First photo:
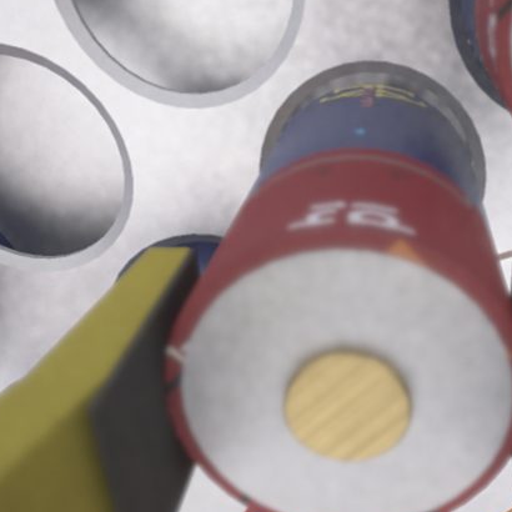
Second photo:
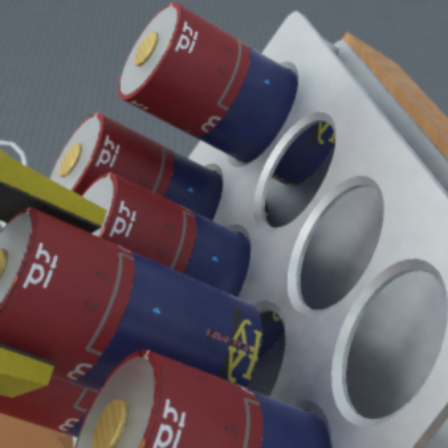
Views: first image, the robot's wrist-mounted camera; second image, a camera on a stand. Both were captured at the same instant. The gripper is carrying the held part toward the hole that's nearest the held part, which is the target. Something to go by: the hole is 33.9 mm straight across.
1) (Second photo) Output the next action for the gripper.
It's lined up and straight, so push it straight in.
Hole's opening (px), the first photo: (372, 181)
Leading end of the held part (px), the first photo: (371, 191)
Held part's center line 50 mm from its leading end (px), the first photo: (355, 344)
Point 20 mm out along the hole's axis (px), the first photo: (368, 223)
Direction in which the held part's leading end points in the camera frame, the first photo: [0.00, -0.52, 0.86]
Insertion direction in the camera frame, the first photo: [0.00, -0.52, 0.86]
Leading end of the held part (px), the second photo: (223, 364)
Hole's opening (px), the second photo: (240, 370)
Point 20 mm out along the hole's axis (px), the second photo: (173, 344)
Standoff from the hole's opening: 5.1 mm
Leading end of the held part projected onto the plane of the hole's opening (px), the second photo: (240, 370)
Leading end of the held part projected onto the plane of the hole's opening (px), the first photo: (372, 182)
